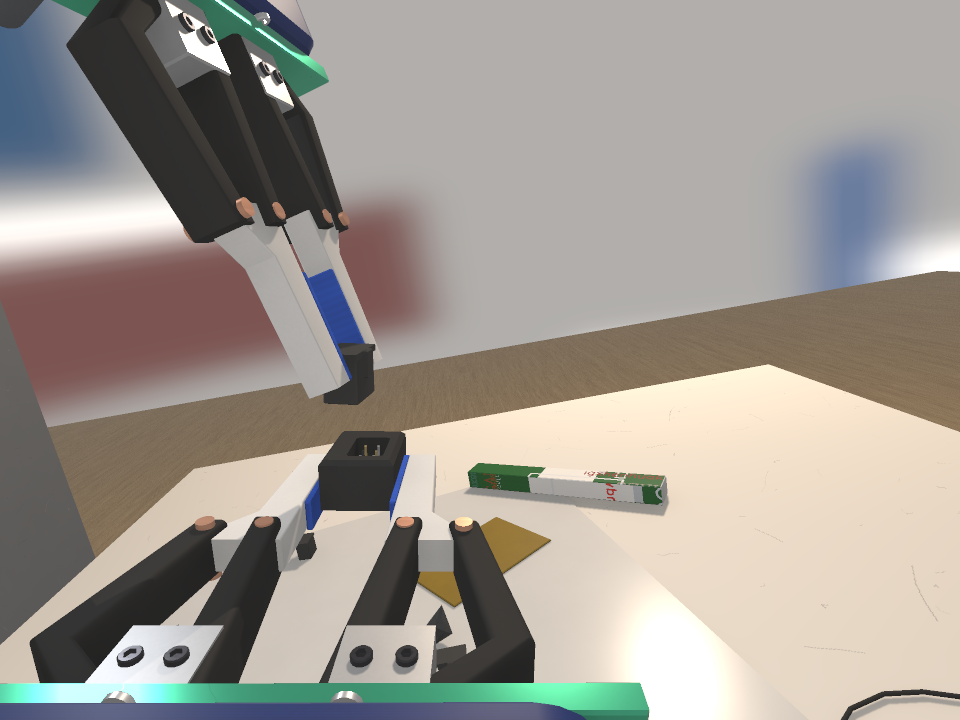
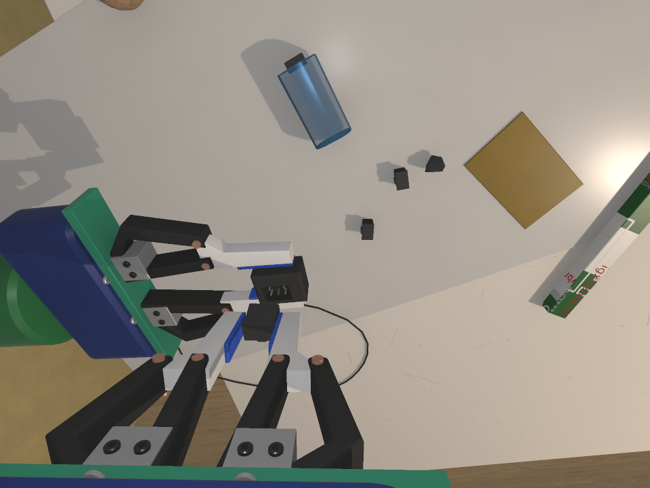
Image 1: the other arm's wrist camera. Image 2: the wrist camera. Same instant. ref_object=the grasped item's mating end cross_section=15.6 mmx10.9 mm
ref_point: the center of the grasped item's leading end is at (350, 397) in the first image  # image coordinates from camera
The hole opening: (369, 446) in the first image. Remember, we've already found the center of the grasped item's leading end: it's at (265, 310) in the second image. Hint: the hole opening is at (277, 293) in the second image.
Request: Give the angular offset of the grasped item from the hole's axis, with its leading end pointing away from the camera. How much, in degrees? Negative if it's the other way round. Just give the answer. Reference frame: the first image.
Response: 0

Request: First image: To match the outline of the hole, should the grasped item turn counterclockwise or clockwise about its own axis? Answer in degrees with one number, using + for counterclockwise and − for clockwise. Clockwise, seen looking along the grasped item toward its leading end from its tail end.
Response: 8

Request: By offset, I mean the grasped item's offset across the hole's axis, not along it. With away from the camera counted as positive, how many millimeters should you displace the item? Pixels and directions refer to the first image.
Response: 1.9 mm

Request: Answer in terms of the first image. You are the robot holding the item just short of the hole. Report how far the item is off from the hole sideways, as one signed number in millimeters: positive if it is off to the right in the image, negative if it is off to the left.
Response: -5.2 mm

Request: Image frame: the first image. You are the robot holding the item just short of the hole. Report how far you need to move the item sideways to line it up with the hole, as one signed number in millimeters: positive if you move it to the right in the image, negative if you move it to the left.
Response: +5.2 mm
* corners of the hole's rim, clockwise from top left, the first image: (357, 437), (390, 437), (382, 456), (345, 455)
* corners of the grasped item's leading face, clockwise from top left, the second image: (248, 302), (279, 303), (280, 317), (251, 317)
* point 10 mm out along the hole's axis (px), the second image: (274, 306)
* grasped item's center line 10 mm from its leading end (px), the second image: (261, 325)
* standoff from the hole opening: 17.2 mm
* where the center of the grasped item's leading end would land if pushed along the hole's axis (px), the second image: (270, 287)
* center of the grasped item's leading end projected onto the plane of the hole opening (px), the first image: (352, 449)

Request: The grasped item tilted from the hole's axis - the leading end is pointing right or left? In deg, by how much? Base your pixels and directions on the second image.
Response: 0°
